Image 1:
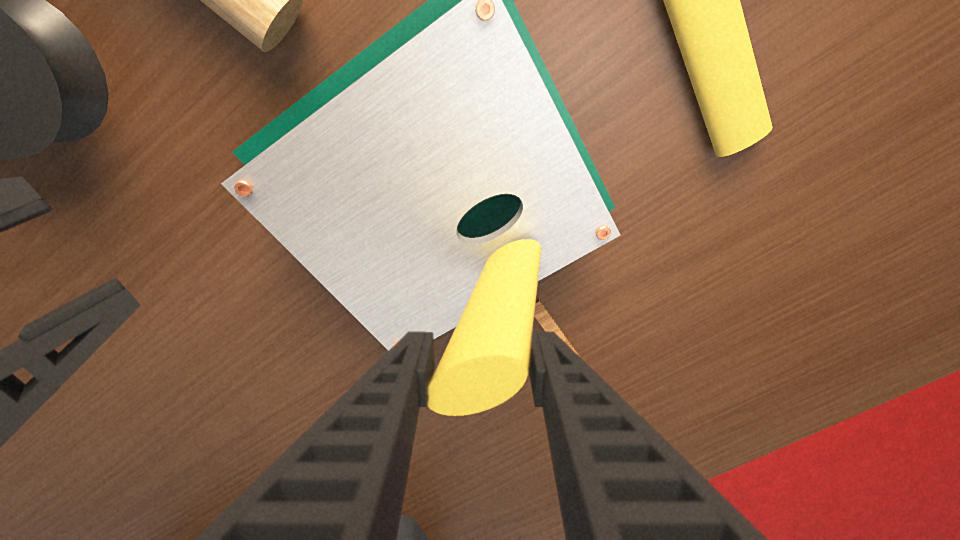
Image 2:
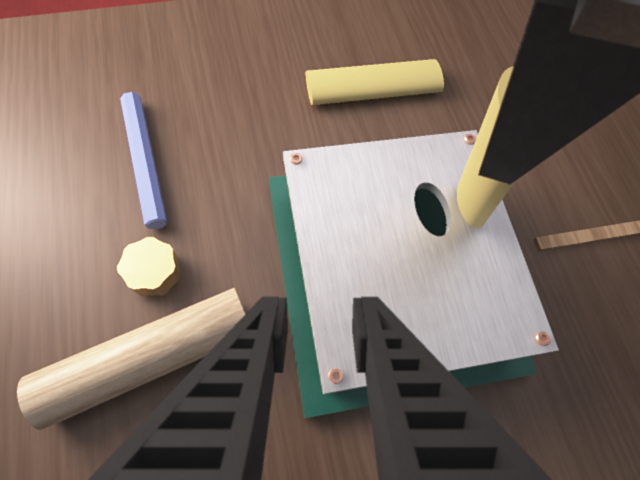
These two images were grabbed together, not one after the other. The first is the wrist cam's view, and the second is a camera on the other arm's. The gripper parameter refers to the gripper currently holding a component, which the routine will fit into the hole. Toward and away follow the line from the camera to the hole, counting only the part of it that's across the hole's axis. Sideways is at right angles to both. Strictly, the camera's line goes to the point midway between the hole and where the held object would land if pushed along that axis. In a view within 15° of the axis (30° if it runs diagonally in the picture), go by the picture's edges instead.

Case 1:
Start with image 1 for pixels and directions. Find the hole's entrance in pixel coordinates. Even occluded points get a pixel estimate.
(489, 219)

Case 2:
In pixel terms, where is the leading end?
(512, 258)

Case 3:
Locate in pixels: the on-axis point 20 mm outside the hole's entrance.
(494, 242)

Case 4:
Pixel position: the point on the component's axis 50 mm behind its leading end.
(495, 314)

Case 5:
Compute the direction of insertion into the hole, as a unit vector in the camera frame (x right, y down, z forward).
[-0.07, -0.50, 0.86]

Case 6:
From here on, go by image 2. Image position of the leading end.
(472, 202)

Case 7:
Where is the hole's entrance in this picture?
(432, 208)

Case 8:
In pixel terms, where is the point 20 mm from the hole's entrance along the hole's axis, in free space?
(446, 187)

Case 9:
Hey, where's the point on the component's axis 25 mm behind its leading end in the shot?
(482, 183)

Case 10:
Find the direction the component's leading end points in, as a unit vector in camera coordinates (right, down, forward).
[0.17, 0.23, 0.96]

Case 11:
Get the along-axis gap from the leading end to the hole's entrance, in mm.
3 mm

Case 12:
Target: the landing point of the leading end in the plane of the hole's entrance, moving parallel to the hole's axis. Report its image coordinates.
(469, 205)

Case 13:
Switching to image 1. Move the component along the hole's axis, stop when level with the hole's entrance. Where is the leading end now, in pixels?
(511, 255)

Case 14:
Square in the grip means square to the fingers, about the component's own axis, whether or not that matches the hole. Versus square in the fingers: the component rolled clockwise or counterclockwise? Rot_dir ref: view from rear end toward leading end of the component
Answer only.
counterclockwise

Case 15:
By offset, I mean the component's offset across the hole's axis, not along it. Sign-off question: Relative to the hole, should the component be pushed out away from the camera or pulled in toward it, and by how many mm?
In toward the camera, 18 mm

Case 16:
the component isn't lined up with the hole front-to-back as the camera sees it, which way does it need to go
forward, toward the camera

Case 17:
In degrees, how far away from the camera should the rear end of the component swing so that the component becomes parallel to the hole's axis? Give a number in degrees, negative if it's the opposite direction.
12

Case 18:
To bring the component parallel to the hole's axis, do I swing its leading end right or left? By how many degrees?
left, 11°

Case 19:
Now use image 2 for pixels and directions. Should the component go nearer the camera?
Yes

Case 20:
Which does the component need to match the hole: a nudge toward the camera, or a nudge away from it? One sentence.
It needs a nudge toward the camera.
